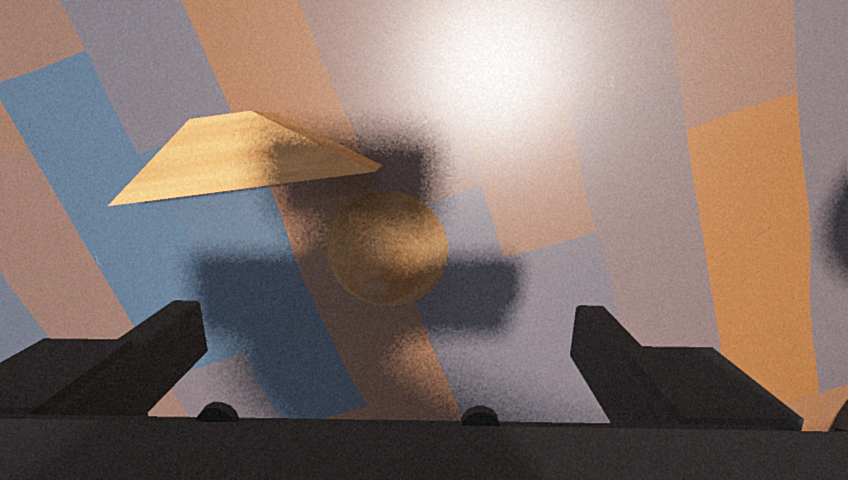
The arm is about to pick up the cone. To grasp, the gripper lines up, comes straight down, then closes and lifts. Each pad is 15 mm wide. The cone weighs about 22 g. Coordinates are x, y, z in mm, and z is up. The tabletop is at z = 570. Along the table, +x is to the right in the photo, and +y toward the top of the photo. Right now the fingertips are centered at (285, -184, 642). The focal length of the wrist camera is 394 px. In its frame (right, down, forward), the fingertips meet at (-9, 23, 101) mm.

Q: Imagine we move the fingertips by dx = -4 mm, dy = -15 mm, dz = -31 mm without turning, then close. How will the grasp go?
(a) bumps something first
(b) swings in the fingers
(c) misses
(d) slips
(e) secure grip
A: c

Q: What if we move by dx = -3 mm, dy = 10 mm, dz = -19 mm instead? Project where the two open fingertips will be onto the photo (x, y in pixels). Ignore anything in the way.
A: (225, 265) and (542, 268)

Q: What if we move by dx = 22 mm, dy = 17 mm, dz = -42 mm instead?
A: (326, 222) and (598, 224)

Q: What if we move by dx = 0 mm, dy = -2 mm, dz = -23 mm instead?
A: (245, 296) and (544, 300)
